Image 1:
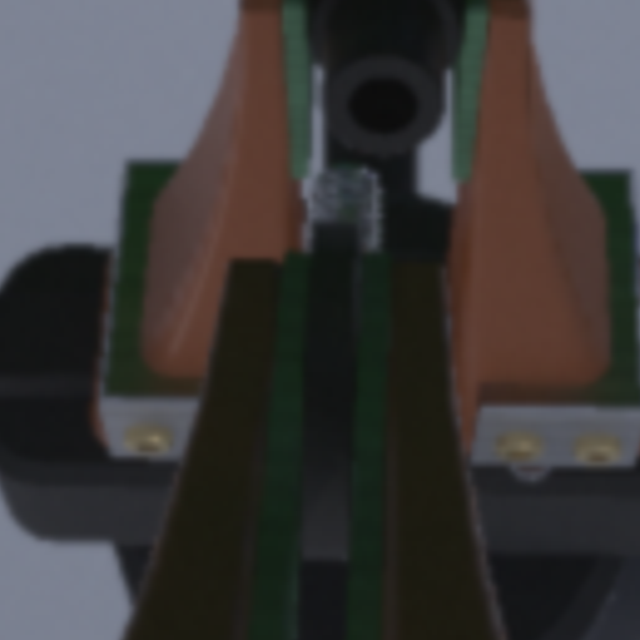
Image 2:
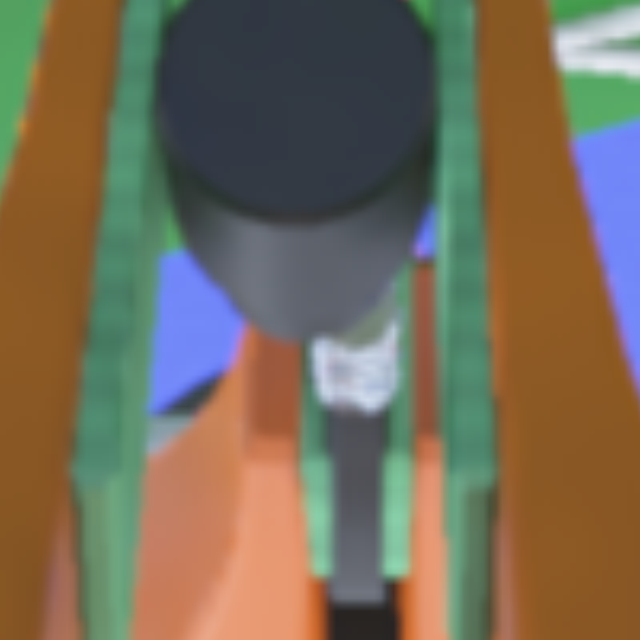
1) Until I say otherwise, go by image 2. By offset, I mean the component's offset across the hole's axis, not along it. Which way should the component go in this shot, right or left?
It should go left.
